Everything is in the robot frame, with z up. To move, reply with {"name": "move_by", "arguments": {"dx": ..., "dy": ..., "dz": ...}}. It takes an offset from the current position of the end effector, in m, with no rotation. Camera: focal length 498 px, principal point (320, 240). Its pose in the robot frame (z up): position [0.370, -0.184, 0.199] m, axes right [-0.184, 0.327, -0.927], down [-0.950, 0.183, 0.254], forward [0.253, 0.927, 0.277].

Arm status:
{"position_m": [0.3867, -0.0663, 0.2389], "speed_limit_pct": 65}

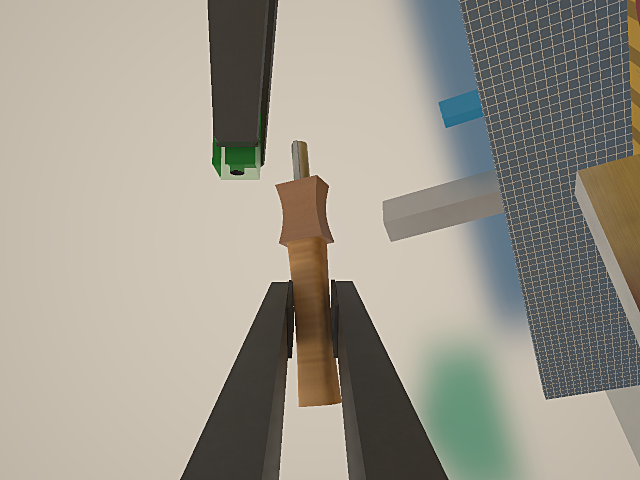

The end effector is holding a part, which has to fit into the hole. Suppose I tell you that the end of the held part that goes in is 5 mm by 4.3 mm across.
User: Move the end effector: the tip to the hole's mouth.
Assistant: {"name": "move_by", "arguments": {"dx": 0.0068, "dy": 0.0186, "dz": 0.0278}}
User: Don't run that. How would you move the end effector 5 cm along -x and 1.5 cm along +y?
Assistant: {"name": "move_by", "arguments": {"dx": -0.0500, "dy": 0.0150, "dz": 0.0000}}
